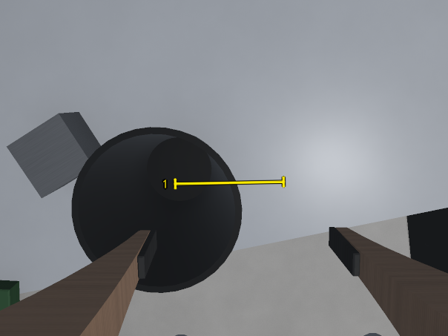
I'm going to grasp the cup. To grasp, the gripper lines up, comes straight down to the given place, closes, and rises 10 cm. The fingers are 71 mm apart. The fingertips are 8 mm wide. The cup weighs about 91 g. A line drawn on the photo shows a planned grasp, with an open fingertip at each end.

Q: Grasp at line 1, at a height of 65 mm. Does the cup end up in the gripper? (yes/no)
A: yes
